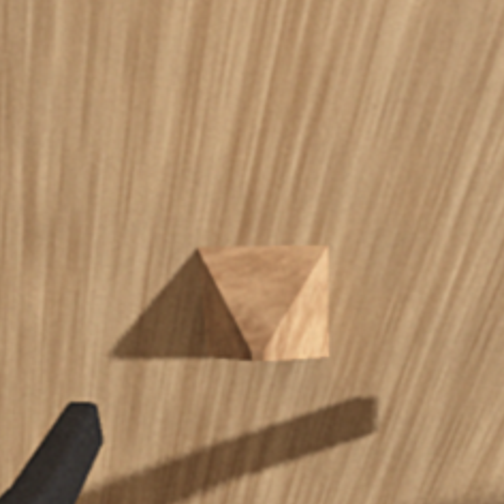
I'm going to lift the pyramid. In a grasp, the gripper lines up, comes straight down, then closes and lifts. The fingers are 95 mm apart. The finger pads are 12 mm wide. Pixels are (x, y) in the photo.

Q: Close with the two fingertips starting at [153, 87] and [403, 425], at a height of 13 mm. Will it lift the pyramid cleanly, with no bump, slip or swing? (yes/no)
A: no
